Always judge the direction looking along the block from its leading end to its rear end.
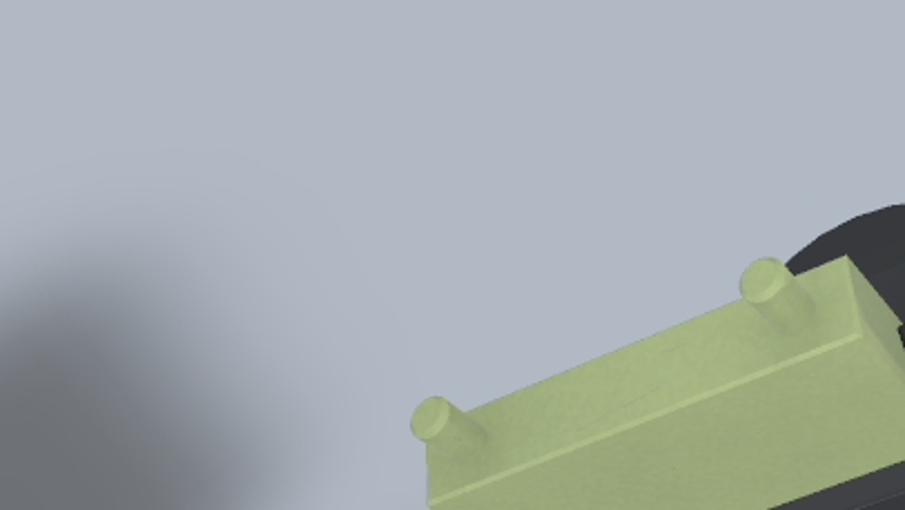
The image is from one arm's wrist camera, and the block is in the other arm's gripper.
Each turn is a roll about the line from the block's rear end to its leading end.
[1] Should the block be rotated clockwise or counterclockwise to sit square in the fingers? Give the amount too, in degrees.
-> 0°
